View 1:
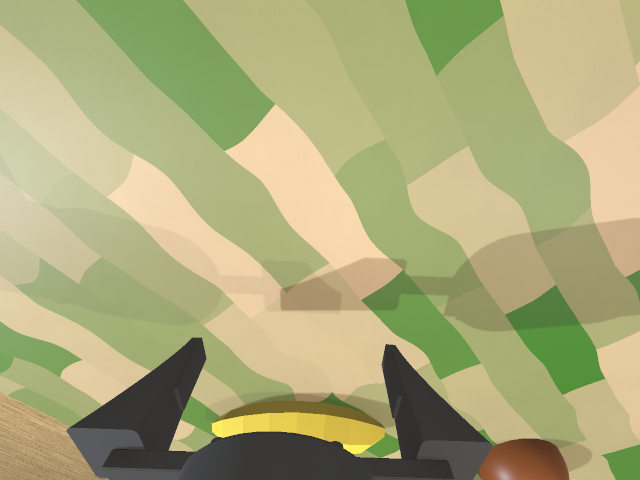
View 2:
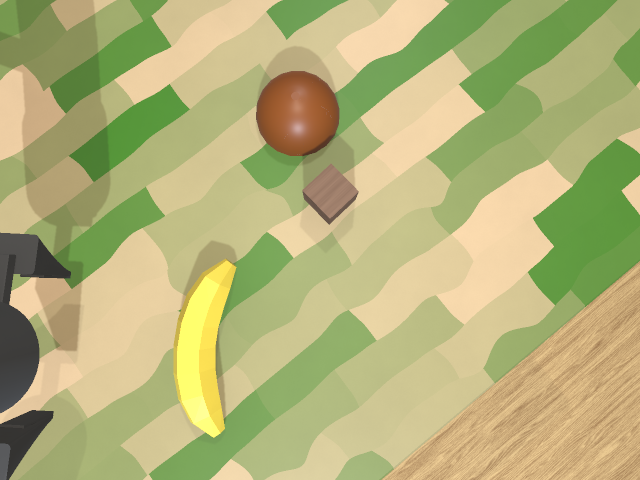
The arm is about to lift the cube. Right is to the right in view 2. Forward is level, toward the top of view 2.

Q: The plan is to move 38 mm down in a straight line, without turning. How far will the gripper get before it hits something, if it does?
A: About 29 mm
